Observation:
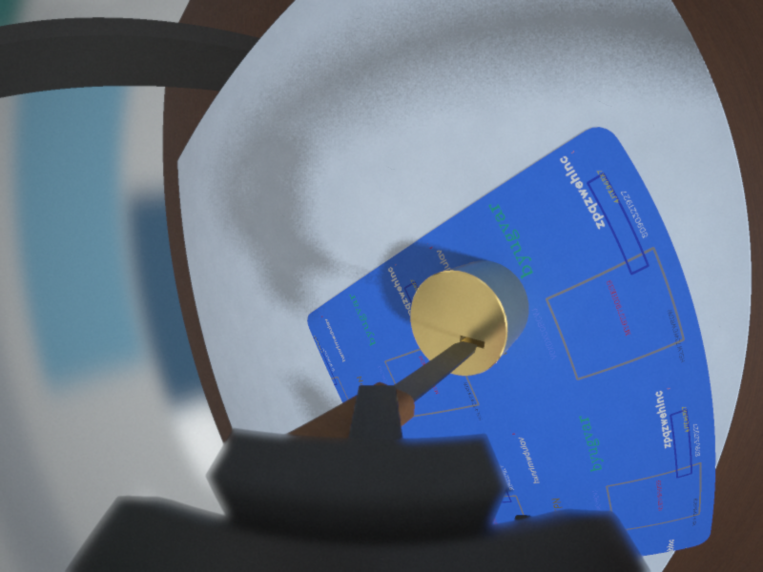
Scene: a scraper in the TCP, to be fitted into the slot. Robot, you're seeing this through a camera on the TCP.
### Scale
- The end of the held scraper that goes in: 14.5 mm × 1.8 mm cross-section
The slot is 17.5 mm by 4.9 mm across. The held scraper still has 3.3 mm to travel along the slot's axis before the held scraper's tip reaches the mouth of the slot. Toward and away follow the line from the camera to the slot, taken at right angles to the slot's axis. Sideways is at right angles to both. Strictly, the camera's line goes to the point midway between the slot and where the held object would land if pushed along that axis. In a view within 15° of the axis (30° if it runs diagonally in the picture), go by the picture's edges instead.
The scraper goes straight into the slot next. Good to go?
Yes. It's lined up and straight, so push it straight in.
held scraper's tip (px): [469, 343]
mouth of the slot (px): [472, 341]
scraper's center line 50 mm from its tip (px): [426, 376]
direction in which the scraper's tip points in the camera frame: [0.65, -0.19, 0.74]
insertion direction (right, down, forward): [0.65, -0.19, 0.74]
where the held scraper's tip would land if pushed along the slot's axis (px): [472, 341]
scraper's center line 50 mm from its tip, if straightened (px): [426, 376]
